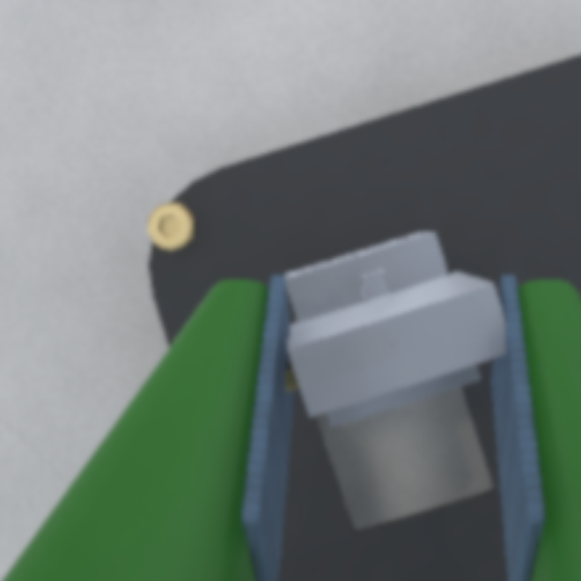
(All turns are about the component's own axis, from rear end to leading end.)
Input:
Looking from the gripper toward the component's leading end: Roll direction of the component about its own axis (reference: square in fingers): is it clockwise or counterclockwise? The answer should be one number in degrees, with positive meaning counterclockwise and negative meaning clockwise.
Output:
17
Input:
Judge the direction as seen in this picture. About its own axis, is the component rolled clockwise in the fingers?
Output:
no
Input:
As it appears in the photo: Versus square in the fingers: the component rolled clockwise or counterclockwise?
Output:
counterclockwise
